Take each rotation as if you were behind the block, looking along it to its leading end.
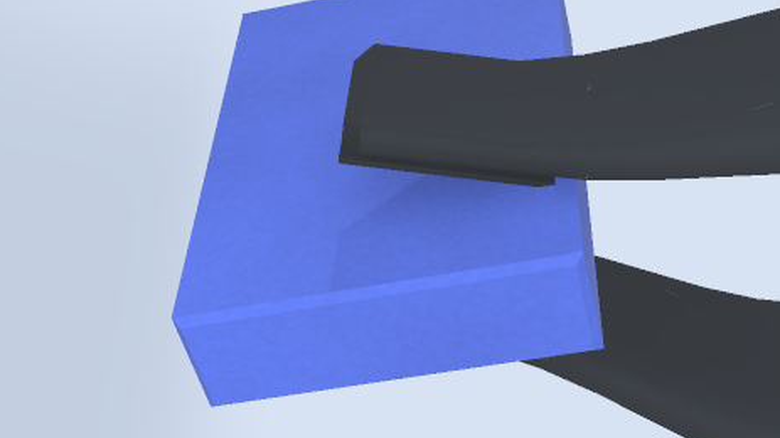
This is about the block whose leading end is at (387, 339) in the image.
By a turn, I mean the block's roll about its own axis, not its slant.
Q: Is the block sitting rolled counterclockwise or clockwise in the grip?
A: Clockwise
